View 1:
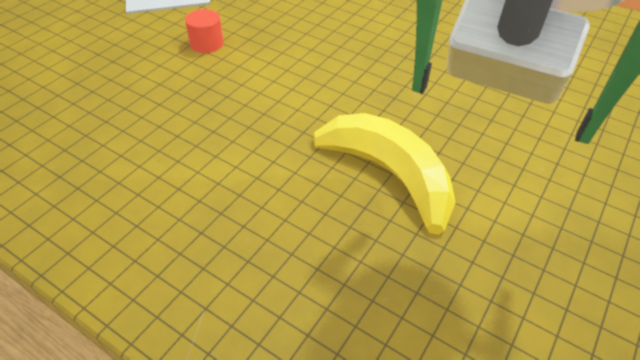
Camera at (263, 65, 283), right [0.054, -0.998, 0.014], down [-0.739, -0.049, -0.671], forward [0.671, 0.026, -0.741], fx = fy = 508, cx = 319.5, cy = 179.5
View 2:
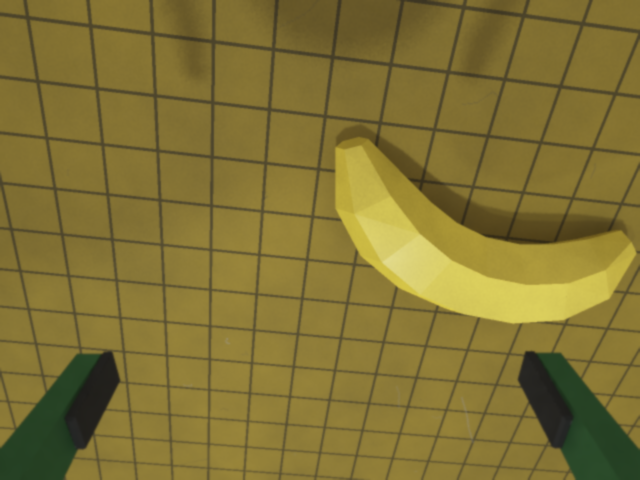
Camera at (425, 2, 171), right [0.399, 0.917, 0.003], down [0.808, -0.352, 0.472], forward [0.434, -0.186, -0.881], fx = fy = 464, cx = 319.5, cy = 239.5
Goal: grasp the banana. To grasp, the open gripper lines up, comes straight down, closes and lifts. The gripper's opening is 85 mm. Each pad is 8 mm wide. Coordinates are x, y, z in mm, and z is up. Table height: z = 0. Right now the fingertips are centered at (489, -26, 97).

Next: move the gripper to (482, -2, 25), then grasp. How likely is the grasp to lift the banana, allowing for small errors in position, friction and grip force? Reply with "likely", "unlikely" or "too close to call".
unlikely
